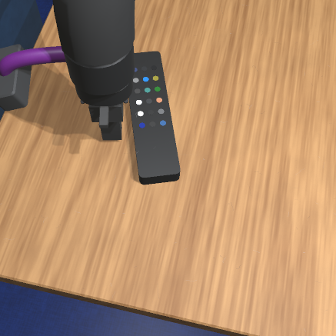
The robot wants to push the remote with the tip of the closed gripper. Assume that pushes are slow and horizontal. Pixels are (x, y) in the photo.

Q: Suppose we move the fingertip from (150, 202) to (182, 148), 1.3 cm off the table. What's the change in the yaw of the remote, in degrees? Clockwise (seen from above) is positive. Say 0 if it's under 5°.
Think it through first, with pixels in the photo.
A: In the photo, it goes mostly up.
The center of mass is at (150, 114).
The push's line passes right of the center of mass.
Pushing up, right of the center of mass, turns it counterclockwise.
Answer: -15
